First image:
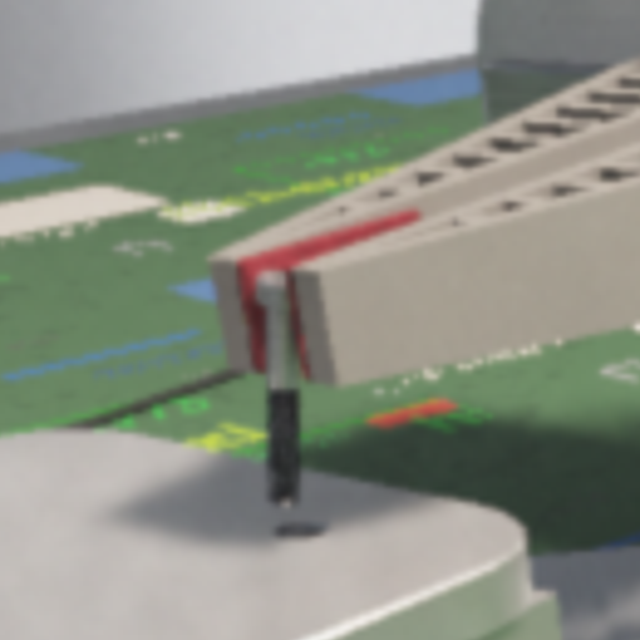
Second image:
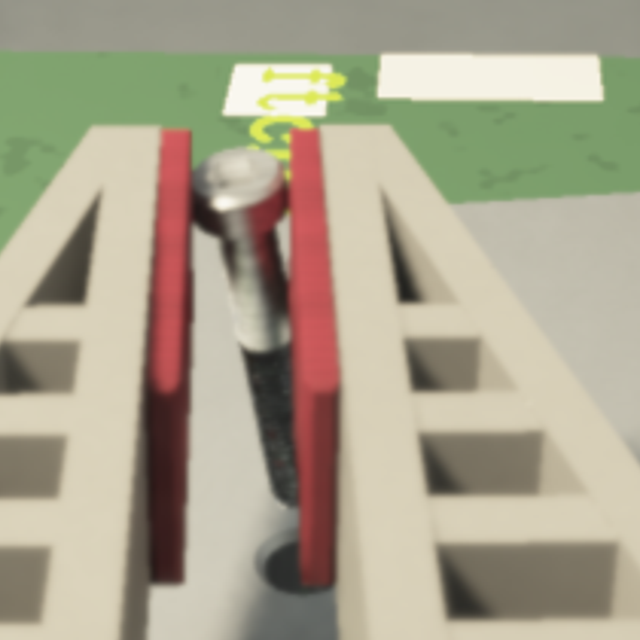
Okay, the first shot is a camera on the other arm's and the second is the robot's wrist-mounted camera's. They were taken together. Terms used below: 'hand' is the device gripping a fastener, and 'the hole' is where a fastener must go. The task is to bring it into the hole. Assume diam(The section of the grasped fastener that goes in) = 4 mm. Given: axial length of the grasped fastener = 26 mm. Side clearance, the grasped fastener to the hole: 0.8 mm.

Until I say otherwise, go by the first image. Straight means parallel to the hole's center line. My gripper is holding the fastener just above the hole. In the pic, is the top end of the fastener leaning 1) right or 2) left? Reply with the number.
1
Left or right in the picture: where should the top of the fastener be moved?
Left
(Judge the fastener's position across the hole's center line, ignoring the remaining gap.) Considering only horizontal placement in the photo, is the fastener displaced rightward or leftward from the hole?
It's displaced leftward.
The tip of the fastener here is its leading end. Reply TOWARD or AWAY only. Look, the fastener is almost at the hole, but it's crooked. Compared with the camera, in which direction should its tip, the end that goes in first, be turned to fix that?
TOWARD
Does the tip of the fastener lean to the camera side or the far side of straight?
It leans to the far side, by 3°.
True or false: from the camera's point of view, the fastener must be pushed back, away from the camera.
True
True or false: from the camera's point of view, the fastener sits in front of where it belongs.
True
